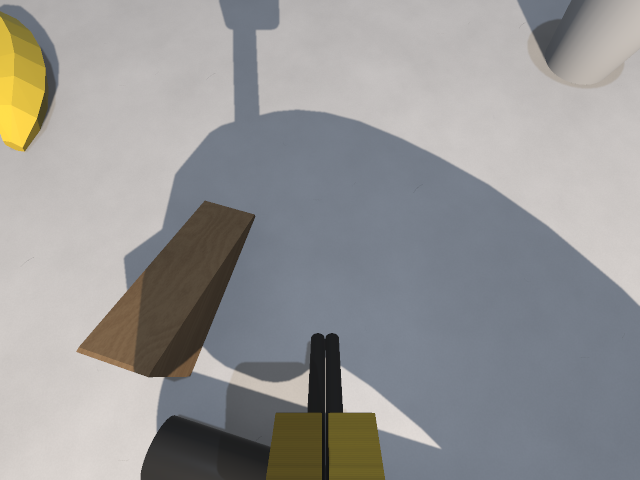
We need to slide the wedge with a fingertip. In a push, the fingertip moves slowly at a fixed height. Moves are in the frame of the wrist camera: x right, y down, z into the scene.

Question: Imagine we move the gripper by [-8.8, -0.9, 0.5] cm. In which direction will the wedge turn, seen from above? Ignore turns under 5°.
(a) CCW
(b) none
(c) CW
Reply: c

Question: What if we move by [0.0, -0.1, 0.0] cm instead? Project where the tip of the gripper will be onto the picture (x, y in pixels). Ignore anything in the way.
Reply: [325, 336]

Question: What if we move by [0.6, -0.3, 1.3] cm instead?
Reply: [336, 327]
